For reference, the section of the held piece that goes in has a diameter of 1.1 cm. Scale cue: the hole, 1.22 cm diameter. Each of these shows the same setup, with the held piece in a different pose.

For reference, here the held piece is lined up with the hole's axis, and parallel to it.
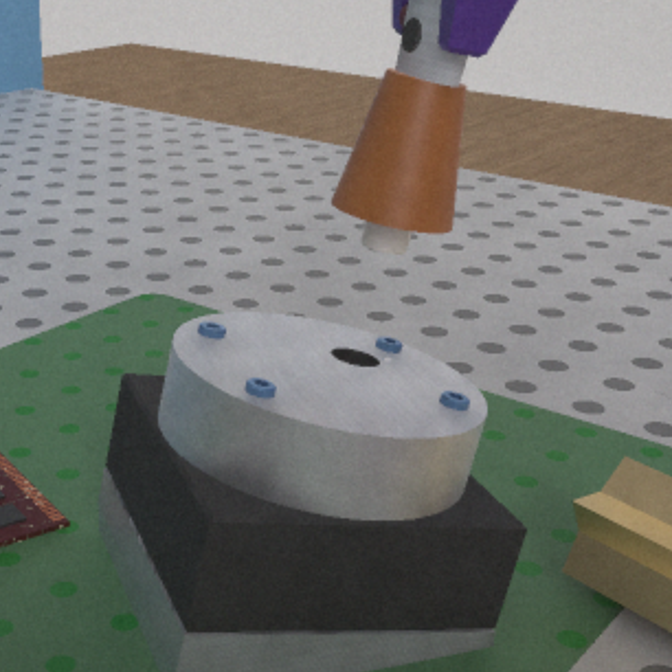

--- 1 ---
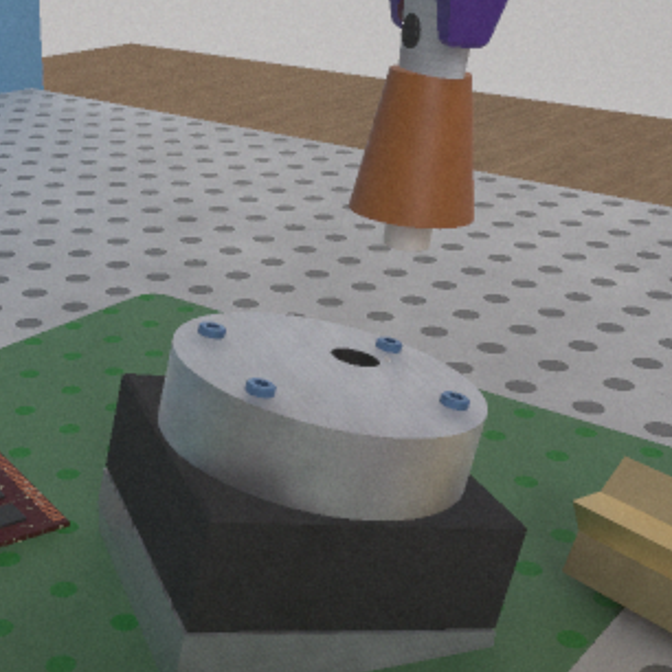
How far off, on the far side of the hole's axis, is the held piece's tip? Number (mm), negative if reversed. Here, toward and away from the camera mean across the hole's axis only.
-1.2
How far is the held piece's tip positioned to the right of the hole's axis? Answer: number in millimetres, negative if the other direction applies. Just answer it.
5.0
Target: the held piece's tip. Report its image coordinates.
[406, 244]
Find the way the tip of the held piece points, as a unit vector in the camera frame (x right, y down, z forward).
[-0.07, 0.93, 0.37]

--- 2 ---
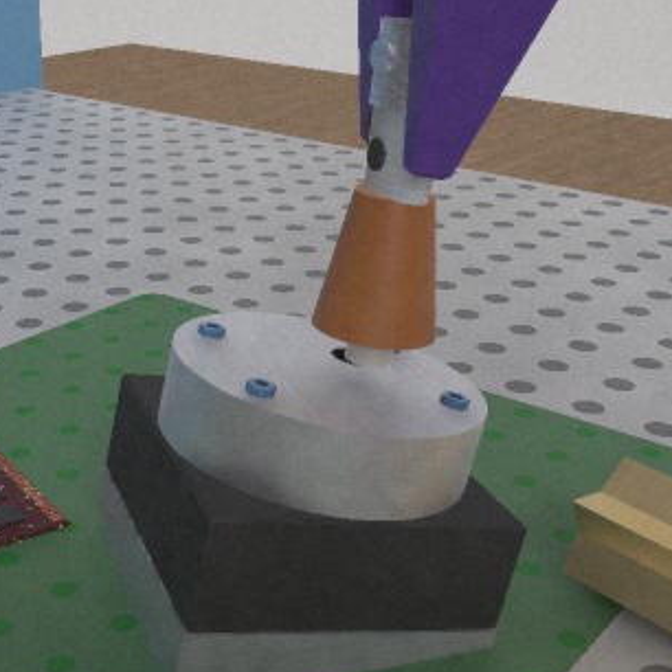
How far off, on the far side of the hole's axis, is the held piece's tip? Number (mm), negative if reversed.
-10.3
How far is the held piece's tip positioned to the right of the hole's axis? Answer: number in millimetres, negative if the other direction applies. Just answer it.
3.1
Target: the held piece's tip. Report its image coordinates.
[367, 359]
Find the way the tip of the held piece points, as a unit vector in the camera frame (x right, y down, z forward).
[-0.10, 0.93, 0.36]

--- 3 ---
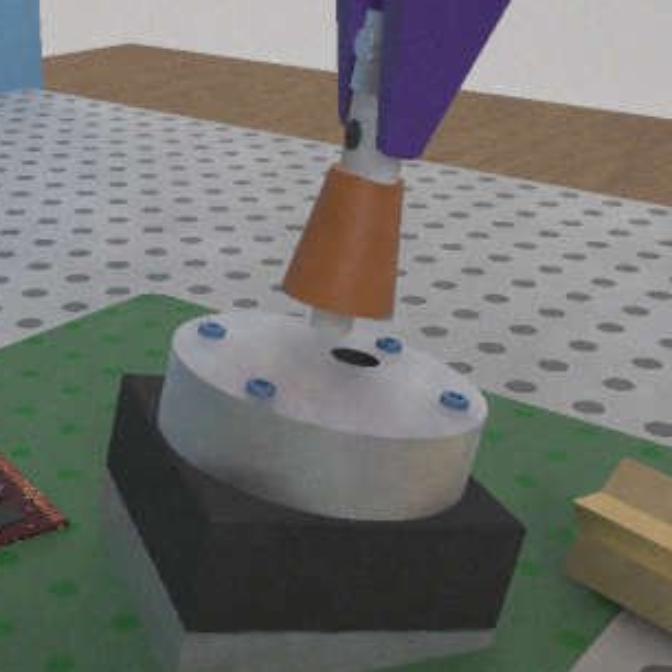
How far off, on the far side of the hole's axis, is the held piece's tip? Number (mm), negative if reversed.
10.4
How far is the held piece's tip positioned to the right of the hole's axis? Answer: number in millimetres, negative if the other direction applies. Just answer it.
-7.8
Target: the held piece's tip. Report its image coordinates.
[330, 327]
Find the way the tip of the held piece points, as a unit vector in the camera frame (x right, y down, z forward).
[-0.19, 0.92, 0.34]

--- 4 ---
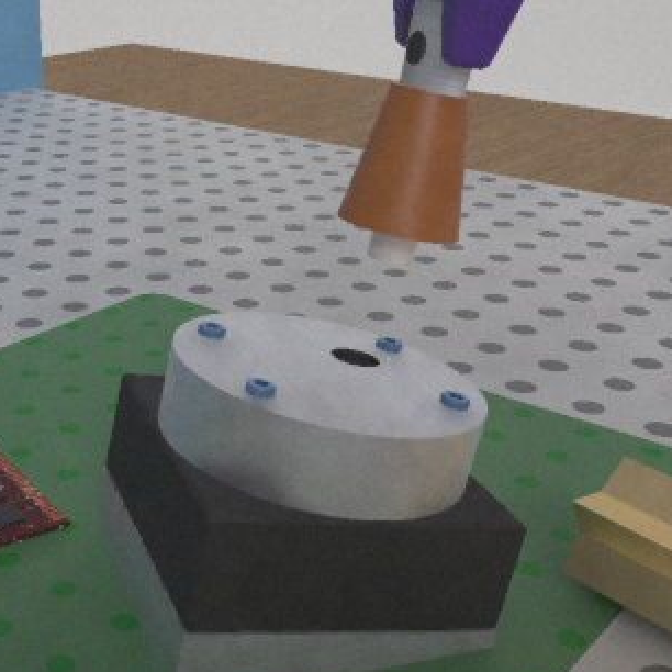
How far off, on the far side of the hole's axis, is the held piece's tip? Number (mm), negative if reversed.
0.7
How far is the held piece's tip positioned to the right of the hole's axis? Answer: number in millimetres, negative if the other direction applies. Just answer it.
2.1
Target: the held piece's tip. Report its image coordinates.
[389, 259]
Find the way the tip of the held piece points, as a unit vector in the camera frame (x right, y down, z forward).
[-0.18, 0.93, 0.31]

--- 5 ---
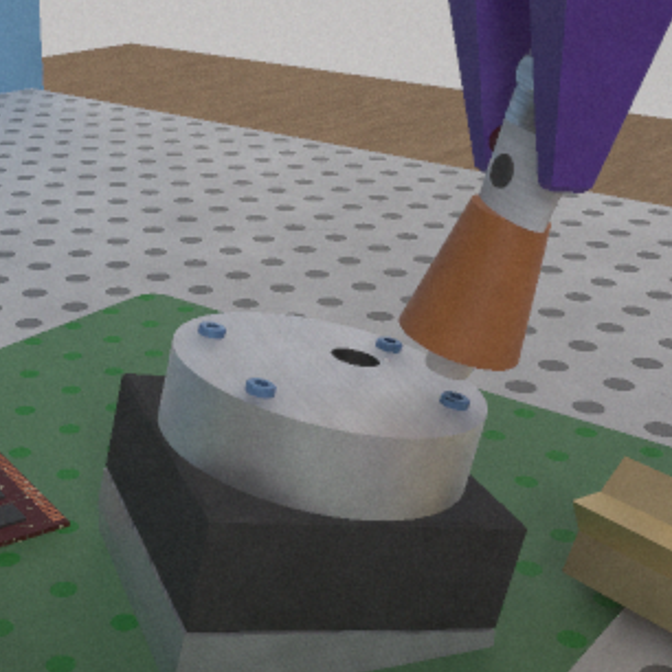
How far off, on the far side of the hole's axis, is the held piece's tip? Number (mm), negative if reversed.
-7.9
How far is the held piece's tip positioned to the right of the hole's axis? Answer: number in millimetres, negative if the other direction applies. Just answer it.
21.3
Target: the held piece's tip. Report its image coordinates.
[446, 368]
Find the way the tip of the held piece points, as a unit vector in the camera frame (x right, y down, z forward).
[-0.26, 0.86, 0.43]

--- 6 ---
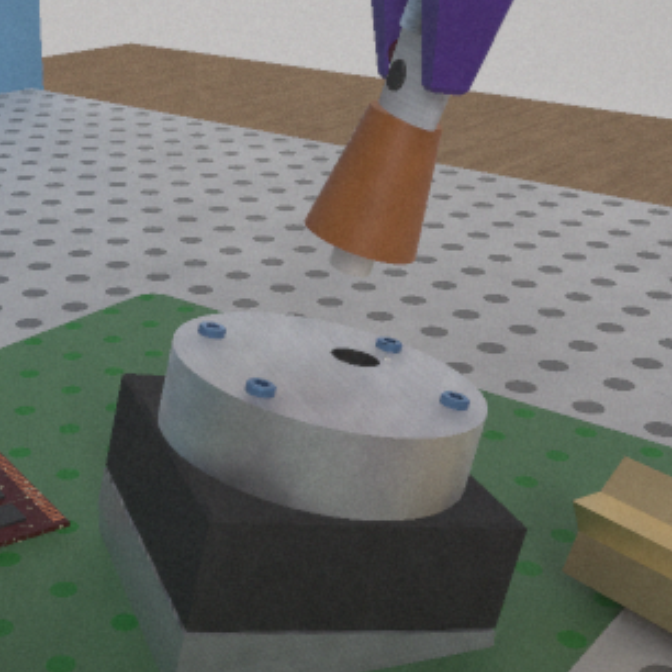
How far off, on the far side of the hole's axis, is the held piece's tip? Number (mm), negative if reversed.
12.8
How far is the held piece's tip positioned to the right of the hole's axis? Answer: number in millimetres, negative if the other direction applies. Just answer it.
-6.7
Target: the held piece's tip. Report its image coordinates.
[349, 268]
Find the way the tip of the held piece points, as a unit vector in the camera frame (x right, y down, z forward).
[-0.29, 0.87, 0.40]

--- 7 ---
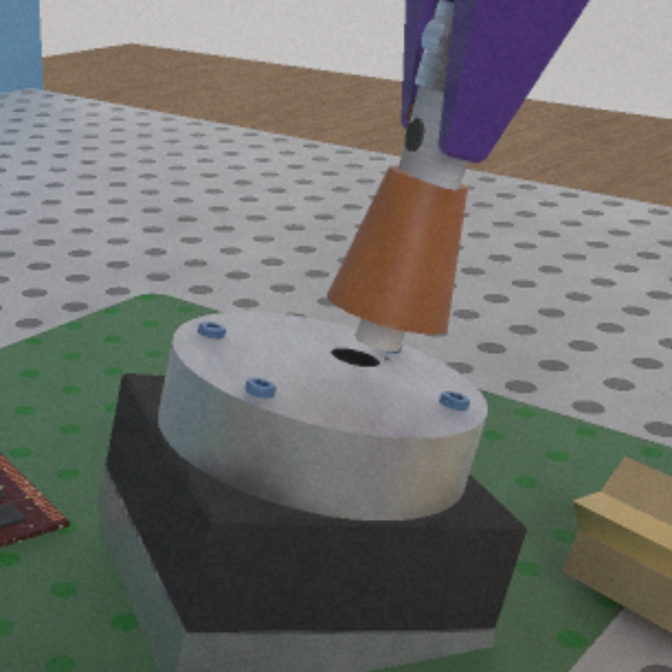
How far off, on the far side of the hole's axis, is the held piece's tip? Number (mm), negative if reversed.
-9.6
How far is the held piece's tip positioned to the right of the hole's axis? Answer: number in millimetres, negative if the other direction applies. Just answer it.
4.2
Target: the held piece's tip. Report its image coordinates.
[377, 342]
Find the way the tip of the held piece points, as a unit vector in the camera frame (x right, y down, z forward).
[-0.24, 0.92, 0.31]
